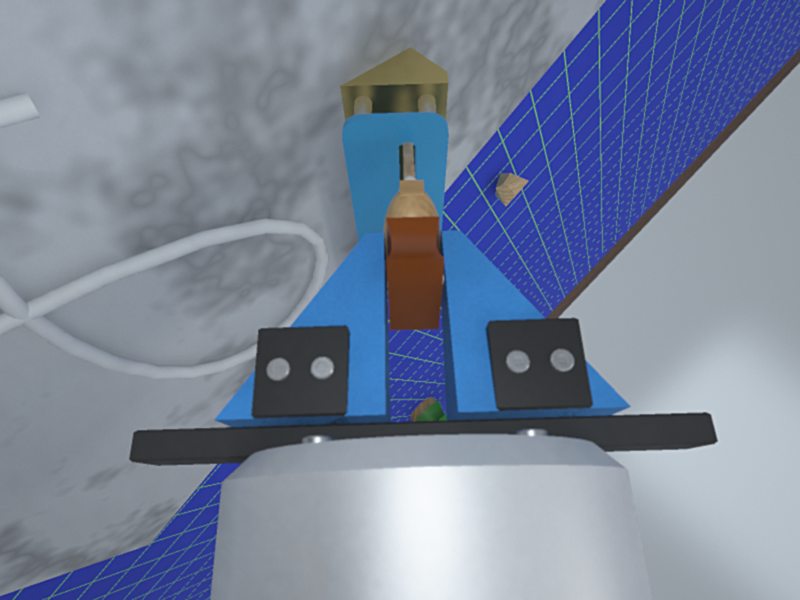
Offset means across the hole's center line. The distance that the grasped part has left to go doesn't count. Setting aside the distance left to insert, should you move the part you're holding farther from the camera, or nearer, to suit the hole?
Farther
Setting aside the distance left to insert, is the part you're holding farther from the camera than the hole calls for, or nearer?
Nearer
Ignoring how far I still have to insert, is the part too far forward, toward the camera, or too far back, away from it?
It's too far forward.
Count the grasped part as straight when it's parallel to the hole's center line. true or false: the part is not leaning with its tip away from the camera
false
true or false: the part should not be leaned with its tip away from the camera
true
